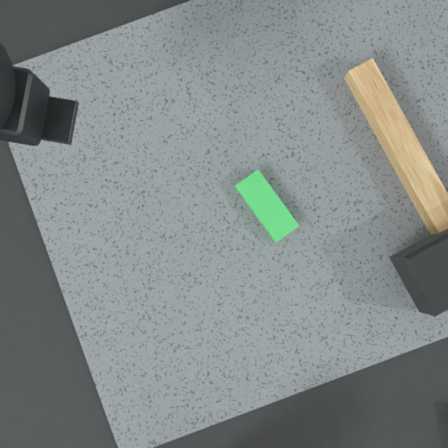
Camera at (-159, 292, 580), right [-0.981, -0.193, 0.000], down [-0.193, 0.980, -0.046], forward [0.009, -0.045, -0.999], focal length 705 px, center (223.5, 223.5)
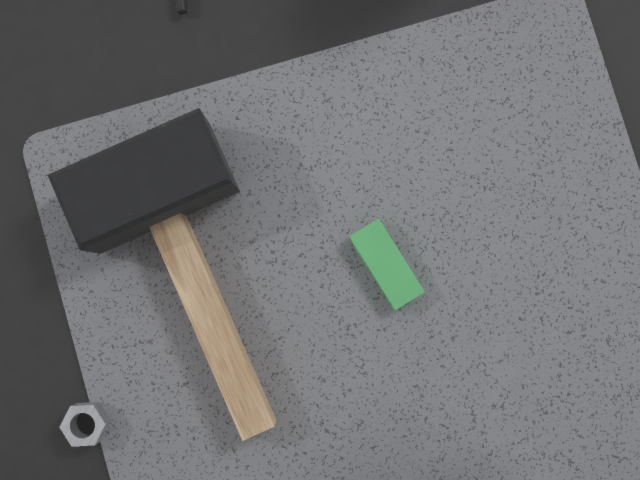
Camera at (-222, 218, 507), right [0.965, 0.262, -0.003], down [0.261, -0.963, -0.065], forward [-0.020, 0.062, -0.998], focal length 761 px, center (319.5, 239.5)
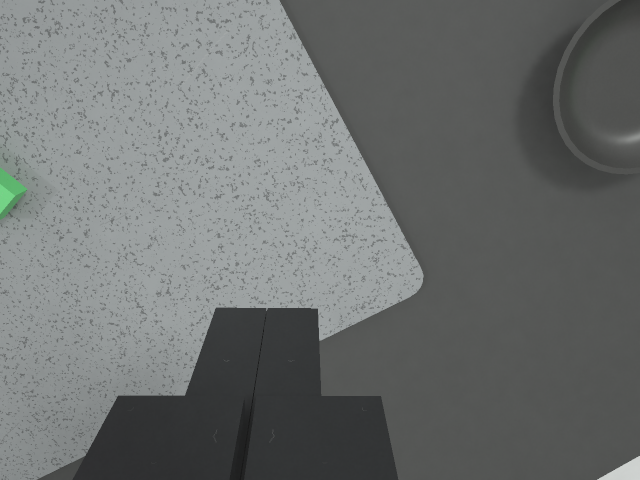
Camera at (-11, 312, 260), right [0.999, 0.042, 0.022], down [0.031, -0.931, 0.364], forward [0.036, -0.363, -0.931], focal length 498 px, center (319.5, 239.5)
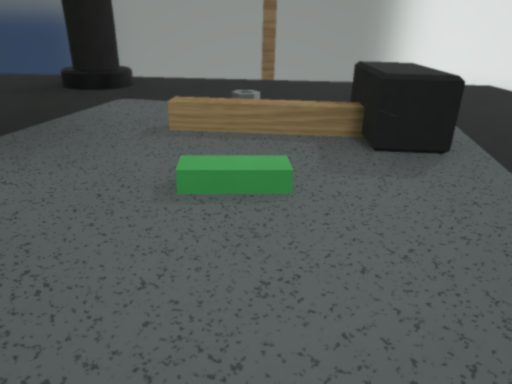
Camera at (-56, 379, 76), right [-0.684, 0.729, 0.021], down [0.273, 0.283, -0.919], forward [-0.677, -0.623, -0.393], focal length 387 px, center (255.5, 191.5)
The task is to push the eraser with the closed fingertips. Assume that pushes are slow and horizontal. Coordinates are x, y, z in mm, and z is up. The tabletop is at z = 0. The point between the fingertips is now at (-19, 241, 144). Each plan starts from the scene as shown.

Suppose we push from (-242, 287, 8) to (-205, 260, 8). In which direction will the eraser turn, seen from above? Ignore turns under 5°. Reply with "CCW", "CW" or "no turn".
no turn

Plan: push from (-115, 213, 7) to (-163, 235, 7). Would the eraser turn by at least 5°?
No.

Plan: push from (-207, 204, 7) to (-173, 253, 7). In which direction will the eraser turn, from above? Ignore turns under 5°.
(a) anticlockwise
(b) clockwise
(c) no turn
a

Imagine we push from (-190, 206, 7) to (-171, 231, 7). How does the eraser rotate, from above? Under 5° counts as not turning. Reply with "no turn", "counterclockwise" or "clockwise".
counterclockwise

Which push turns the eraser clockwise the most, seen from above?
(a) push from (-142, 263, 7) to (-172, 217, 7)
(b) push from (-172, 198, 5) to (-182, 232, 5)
(a)

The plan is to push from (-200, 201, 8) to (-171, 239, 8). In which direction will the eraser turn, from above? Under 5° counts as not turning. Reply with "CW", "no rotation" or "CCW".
CCW

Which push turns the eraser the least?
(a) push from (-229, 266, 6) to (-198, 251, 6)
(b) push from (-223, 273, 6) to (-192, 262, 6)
(a)

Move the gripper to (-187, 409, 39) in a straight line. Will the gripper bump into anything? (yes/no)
no

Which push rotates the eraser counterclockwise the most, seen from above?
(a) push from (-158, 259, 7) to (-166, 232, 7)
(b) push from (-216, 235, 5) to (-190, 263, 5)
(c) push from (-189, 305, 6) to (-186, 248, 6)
(c)

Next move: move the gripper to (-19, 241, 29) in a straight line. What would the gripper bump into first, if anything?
Nothing

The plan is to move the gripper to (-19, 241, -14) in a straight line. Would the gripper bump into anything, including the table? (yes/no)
yes
